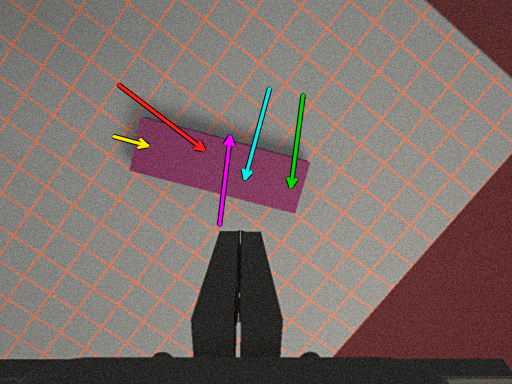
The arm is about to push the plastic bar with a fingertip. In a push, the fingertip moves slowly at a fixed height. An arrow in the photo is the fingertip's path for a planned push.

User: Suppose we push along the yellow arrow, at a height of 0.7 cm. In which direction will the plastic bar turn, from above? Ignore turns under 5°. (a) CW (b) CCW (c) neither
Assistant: c
